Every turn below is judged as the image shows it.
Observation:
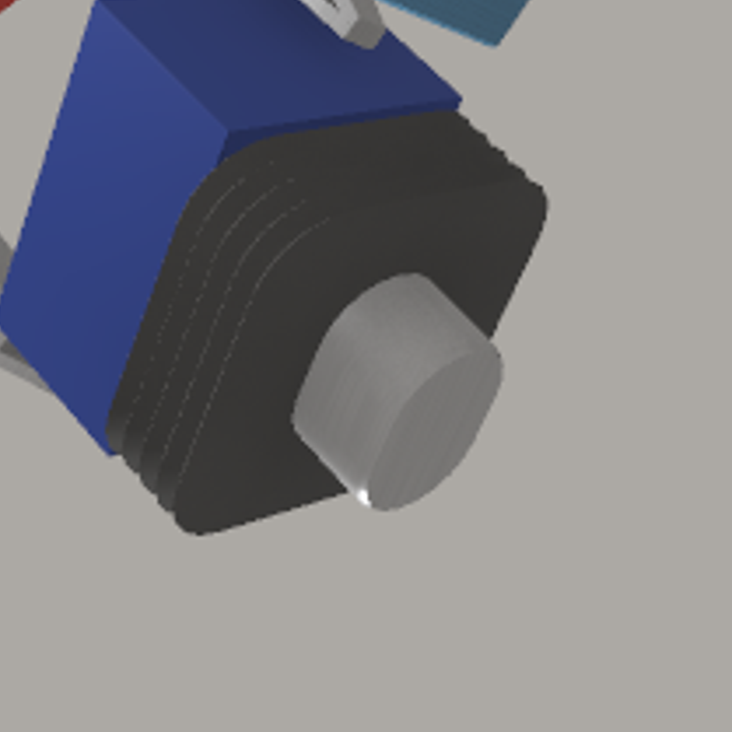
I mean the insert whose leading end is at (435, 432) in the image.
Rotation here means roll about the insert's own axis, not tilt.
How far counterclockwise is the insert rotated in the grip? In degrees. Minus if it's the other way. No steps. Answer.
22
